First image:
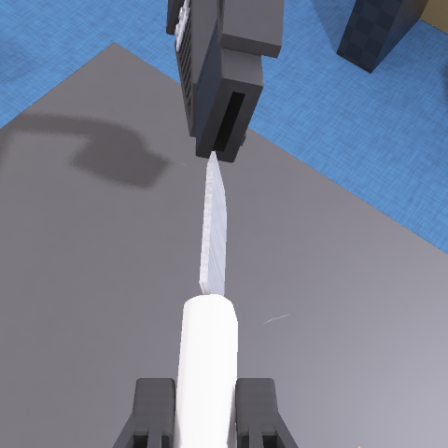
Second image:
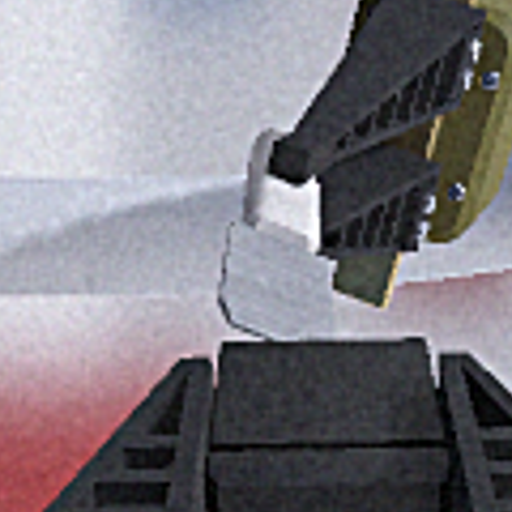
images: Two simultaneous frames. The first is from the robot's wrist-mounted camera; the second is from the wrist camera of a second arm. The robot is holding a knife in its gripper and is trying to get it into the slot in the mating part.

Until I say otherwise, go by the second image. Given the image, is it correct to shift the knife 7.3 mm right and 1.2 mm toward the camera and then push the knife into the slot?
No. Tilt the knife's back end 2.8 deg toward the camera, pivoting on its tip. Twist it 25.1 deg clockwise, as seen from its back end. Then make that move, and push it straight in.
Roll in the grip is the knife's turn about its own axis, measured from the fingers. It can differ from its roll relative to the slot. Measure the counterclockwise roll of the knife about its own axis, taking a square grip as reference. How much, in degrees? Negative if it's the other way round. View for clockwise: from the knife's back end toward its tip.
10.8
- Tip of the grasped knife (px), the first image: (218, 171)
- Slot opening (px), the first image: (228, 122)
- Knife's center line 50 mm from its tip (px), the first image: (210, 323)
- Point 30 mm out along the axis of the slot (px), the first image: (230, 200)
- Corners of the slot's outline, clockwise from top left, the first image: (232, 91), (245, 93), (223, 152), (211, 149)
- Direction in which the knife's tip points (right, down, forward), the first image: [0.05, -0.72, 0.69]
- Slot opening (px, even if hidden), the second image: (323, 374)
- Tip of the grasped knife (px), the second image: (276, 342)
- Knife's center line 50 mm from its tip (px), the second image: (279, 236)
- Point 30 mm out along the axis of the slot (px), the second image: (320, 289)
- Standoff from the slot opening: 12.8 mm
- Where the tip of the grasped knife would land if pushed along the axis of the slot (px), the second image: (275, 381)
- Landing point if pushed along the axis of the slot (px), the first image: (217, 140)
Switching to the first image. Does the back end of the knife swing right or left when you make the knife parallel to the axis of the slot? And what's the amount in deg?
Right, 2.7 deg
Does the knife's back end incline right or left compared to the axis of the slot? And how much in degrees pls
Left, 2.7 deg
